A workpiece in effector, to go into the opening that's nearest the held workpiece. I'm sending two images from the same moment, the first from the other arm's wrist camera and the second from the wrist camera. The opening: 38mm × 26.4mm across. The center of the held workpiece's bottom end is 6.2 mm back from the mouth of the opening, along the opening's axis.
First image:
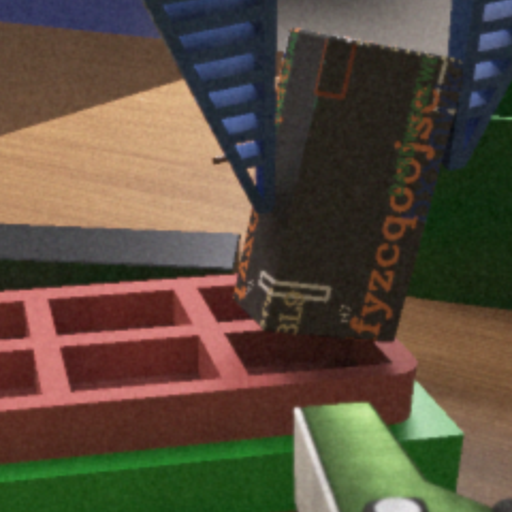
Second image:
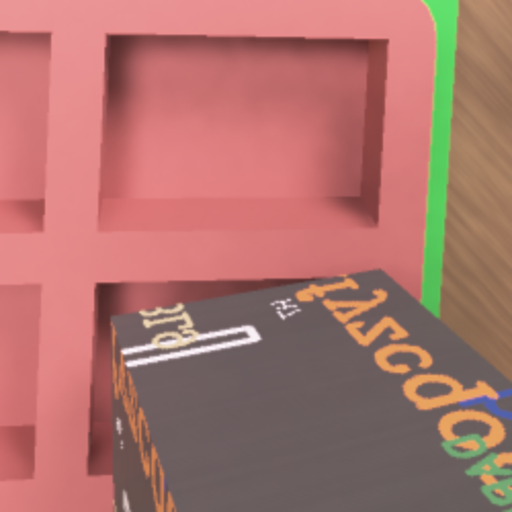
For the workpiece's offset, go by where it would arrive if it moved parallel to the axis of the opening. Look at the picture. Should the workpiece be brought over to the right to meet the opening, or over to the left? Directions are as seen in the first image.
left
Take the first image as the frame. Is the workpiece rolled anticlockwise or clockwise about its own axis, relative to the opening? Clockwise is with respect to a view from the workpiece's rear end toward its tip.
anticlockwise
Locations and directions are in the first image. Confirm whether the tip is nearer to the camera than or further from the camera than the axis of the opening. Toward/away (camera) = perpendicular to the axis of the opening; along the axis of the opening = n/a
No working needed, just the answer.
further
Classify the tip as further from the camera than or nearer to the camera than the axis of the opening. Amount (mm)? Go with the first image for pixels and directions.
further, 3 mm
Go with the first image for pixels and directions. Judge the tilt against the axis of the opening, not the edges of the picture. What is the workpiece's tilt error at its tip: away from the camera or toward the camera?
The tip is off by 8.3° toward the camera.
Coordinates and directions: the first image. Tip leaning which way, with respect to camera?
Toward the camera.
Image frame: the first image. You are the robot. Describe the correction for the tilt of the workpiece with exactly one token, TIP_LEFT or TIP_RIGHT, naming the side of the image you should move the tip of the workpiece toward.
TIP_RIGHT
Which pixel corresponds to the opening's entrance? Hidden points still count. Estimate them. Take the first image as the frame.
[305, 347]
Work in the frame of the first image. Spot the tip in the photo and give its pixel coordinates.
[311, 322]
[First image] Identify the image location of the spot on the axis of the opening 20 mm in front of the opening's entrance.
[309, 276]
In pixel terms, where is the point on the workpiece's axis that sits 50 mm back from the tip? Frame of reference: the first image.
[355, 133]
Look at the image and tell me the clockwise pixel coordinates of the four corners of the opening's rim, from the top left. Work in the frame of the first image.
[223, 332], [356, 321], [393, 363], [249, 376]
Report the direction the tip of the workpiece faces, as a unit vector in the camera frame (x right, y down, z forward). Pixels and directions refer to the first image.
[-0.17, 0.93, 0.31]
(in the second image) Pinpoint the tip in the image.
[253, 385]
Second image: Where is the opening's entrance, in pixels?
[233, 374]
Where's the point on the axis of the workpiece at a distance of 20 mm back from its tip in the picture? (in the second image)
[308, 478]
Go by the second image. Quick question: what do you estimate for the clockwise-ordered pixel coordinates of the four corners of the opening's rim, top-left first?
[94, 282], [375, 276], [364, 461], [86, 476]
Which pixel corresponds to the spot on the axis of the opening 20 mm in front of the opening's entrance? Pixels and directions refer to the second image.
[247, 478]
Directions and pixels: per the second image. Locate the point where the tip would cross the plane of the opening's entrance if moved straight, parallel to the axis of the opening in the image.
[248, 357]
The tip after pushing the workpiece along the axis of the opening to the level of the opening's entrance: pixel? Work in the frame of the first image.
[309, 343]
